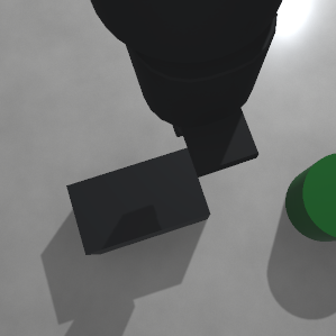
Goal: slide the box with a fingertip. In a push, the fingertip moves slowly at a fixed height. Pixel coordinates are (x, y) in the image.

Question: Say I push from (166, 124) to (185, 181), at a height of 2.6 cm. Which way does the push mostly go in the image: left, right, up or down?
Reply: down

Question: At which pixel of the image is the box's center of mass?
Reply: (141, 203)

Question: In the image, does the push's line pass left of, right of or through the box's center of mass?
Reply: Right of it

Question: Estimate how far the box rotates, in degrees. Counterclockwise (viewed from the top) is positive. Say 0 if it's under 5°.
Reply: -29
